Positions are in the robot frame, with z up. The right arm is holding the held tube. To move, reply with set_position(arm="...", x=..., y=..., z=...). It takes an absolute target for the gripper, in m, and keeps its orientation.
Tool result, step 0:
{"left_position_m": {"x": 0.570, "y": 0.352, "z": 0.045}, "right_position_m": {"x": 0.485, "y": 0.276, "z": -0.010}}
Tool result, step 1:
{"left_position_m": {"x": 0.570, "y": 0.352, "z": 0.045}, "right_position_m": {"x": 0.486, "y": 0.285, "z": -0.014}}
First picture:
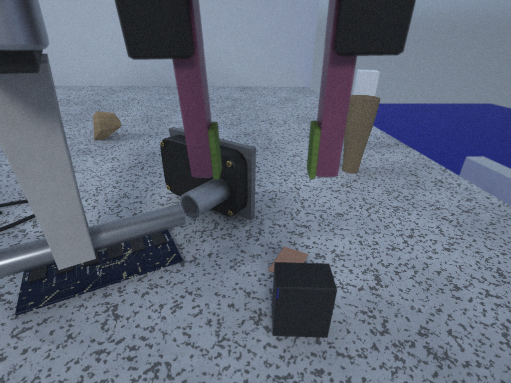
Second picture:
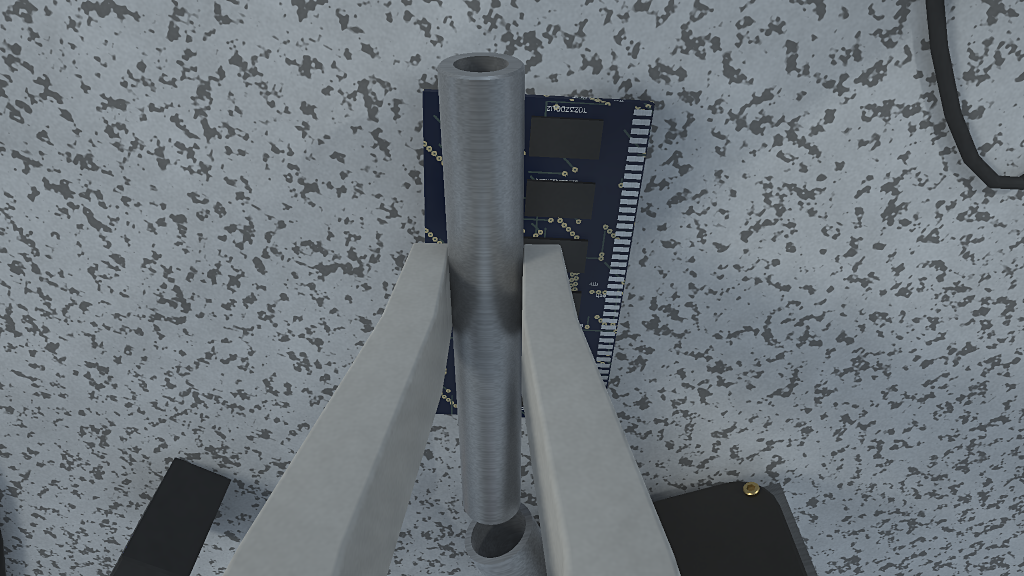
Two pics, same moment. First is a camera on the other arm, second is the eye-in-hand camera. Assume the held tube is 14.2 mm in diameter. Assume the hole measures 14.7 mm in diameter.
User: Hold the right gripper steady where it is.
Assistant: set_position(arm="right", x=0.486, y=0.285, z=-0.014)
